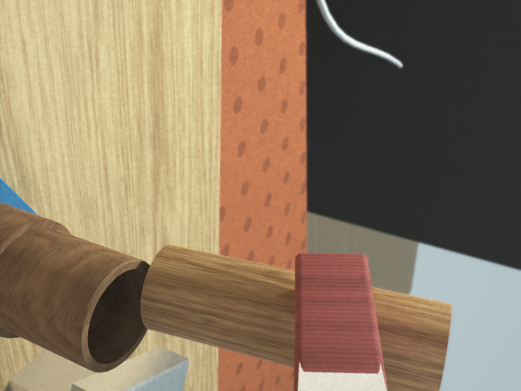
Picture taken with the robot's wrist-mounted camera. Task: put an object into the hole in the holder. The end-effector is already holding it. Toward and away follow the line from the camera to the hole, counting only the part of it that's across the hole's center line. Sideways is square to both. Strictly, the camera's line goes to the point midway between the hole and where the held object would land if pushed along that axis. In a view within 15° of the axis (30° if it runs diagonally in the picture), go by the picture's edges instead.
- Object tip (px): [162, 286]
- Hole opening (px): [122, 316]
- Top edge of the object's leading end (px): [174, 245]
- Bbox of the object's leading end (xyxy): [140, 244, 181, 329]
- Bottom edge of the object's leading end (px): [149, 329]
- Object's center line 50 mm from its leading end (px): [350, 331]
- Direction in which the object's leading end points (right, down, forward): [-0.95, -0.17, 0.28]
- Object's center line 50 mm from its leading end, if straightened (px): [341, 353]
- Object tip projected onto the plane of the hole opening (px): [153, 283]
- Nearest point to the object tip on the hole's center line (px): [132, 320]

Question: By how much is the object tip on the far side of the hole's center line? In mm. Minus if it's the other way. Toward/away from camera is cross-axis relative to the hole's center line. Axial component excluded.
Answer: +7.3

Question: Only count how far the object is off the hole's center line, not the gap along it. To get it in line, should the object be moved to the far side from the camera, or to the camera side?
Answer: To the camera side, 7.3 mm.

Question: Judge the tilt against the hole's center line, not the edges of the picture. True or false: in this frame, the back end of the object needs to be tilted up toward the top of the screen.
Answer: False

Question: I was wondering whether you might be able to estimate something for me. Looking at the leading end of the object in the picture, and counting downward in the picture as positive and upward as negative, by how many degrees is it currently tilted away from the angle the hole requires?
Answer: +7°

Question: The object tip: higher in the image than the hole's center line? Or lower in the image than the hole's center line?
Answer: Higher

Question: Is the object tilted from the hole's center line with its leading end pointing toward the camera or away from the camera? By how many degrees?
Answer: Toward, 6 deg

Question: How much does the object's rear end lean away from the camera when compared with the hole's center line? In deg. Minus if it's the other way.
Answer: +6
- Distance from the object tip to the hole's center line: 12.7 mm
